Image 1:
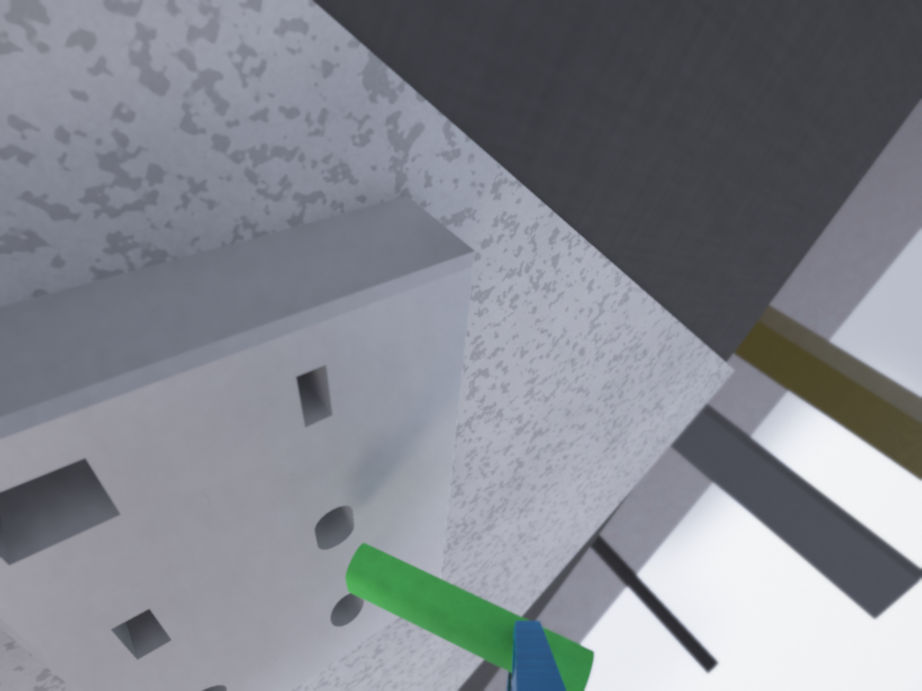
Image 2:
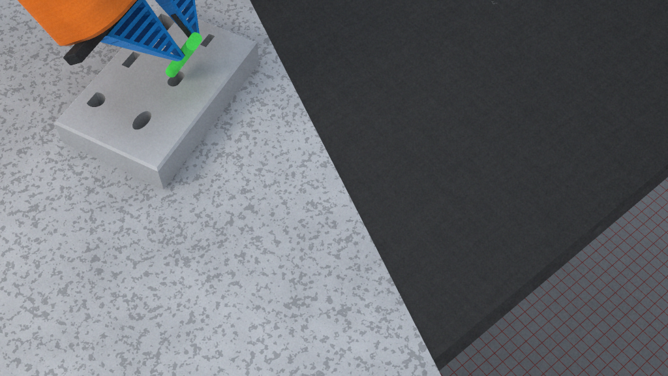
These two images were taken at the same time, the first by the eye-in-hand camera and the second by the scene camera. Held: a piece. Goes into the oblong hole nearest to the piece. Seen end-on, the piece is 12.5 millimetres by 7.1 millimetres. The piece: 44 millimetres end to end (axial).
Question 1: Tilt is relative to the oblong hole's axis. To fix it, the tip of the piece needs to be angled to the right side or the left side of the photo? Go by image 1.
It needs to be angled to the right side.
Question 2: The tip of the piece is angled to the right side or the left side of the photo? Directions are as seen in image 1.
It is angled to the left side.
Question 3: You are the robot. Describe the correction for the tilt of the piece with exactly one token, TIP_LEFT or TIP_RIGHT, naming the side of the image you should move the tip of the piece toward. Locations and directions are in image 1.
TIP_RIGHT
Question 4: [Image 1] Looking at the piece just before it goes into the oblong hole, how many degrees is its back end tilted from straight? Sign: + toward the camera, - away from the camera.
-8°
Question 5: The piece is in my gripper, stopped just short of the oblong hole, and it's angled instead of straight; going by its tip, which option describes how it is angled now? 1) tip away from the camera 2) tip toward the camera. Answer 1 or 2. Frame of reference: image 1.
2
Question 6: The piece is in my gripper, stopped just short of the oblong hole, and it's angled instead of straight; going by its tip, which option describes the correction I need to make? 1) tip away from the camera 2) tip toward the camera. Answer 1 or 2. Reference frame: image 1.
1
